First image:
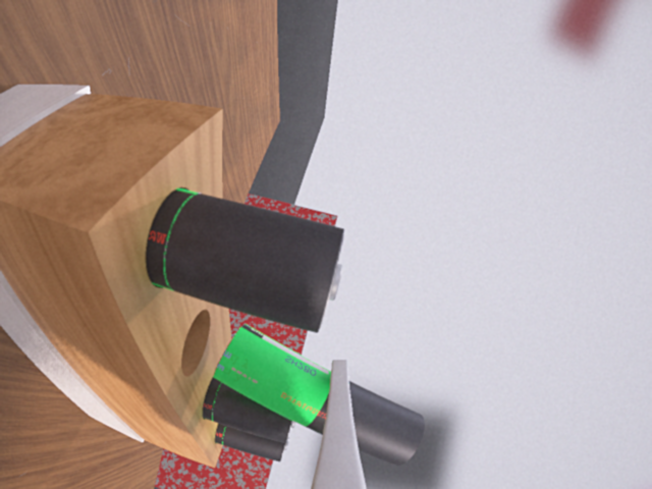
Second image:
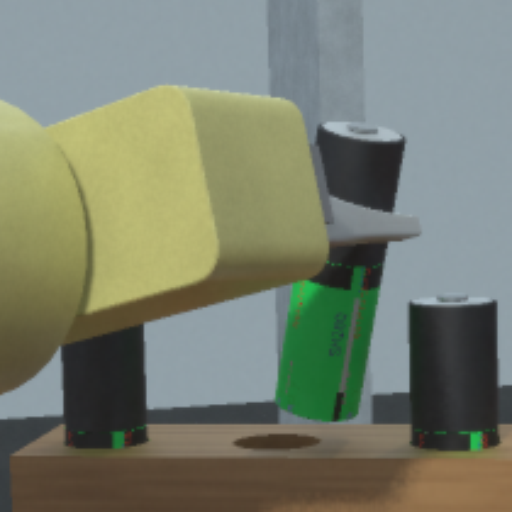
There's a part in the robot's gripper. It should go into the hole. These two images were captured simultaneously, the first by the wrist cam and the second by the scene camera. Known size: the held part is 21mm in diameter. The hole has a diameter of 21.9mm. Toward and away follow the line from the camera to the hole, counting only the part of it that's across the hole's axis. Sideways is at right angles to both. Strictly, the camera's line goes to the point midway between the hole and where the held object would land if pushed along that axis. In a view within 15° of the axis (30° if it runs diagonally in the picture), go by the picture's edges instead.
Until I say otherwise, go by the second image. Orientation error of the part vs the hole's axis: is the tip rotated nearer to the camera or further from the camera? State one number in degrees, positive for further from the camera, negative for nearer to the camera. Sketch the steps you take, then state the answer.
If it were straight, the part would be seen about 81° from end-on
It's seen about 70° from end-on
Its rear end leans 81 - 70 = 11° nearer to the camera, so its tip points further from the camera
Answer: 11

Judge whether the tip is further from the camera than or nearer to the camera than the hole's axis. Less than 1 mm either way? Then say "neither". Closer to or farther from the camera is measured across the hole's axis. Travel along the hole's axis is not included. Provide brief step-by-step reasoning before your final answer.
The second image: tip at (316, 406), hole at (276, 441)
The first image: tip at (228, 349), hole at (196, 343)
Let g be the gap along the axis, d the offset away from the second image's camera, and s the offset to the right in the second image
s ≈ 10.0 mm
In the second image it looks 8.5 mm out along the axis: 0.98 g + 0.18 d = 8.5
In the first image it looks -1.2 mm across the axis (down is positive): -0.96 d + 0.29 s = -1.2
Solving: g = 7.9 mm, d = 4.3 mm
Answer: further
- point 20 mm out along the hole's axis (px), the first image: (258, 362)
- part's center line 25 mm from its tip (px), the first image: (294, 387)
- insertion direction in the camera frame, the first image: [-0.97, -0.25, 0.03]
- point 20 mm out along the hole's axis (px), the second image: (274, 361)
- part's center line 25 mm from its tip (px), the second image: (332, 311)
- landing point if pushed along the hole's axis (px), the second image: (317, 437)
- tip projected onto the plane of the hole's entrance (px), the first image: (207, 342)

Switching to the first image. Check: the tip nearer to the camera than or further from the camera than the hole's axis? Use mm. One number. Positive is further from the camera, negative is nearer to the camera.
10.8
